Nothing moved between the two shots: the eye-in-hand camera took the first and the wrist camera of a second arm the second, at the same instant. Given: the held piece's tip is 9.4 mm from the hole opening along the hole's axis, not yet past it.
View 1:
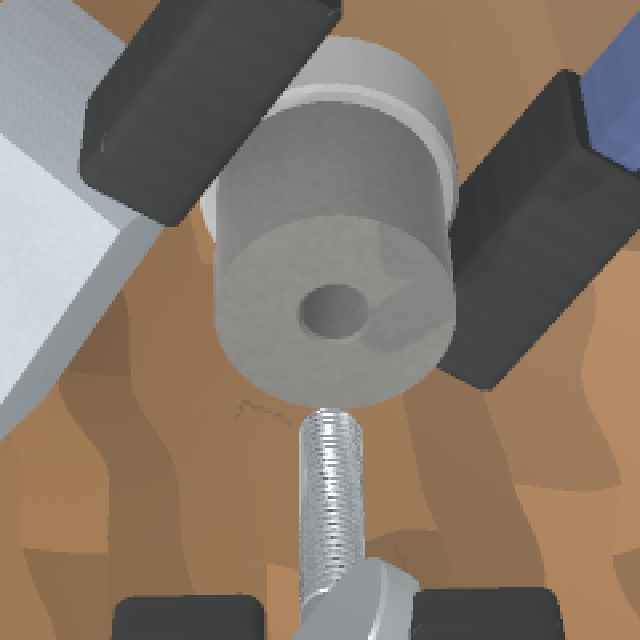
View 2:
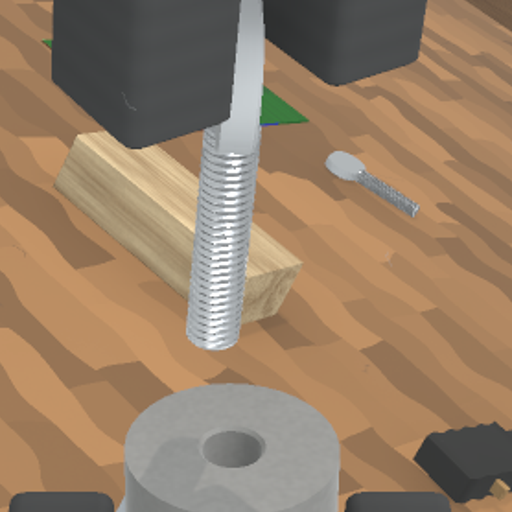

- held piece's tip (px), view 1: (330, 432)
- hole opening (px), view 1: (335, 314)
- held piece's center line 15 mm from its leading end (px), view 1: (332, 552)
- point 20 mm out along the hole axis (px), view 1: (344, 483)
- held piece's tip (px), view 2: (212, 334)
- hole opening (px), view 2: (232, 446)
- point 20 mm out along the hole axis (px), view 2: (234, 256)
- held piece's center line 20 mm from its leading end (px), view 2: (231, 147)
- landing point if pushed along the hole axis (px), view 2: (211, 419)
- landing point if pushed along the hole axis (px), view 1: (326, 356)
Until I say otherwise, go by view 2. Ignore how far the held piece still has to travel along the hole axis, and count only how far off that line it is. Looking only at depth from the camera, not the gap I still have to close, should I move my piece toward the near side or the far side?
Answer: Toward the near side.
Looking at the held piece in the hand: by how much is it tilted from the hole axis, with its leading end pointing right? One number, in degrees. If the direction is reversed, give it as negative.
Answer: -4
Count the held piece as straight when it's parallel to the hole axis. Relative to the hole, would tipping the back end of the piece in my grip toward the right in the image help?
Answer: No
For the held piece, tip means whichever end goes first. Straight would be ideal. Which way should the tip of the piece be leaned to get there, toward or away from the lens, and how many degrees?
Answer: Toward the lens, 4°
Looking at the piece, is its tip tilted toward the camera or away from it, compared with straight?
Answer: away
